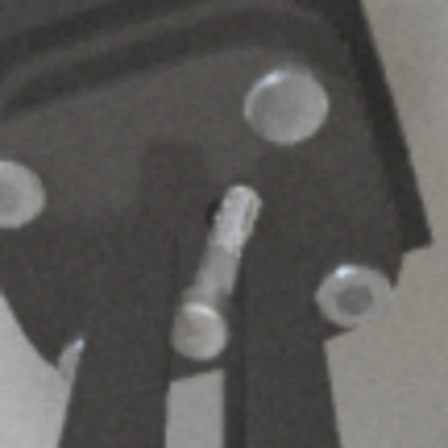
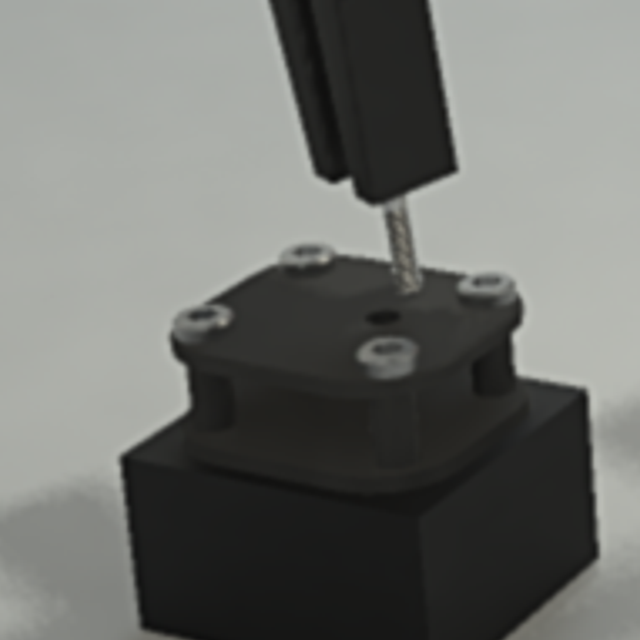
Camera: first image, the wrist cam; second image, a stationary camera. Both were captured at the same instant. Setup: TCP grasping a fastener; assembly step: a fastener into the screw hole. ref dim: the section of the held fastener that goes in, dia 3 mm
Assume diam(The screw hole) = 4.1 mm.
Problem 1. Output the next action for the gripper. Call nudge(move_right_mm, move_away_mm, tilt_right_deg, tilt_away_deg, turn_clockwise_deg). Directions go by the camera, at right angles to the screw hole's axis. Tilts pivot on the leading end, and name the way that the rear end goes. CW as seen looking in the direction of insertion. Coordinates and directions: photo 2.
nudge(-3.2, -0.9, 5, -10, 0)
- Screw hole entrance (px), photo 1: (228, 216)
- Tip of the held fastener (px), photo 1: (242, 201)
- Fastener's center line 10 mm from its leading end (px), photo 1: (218, 268)
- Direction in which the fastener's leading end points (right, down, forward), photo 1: [0.24, -0.46, 0.85]
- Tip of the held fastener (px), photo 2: (409, 290)
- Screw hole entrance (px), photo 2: (382, 317)
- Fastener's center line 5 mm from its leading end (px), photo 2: (401, 246)
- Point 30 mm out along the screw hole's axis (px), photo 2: (359, 62)
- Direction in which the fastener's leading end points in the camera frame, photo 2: [0.15, 0.97, 0.17]
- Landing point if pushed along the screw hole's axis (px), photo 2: (411, 311)
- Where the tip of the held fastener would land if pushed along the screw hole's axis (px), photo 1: (241, 184)
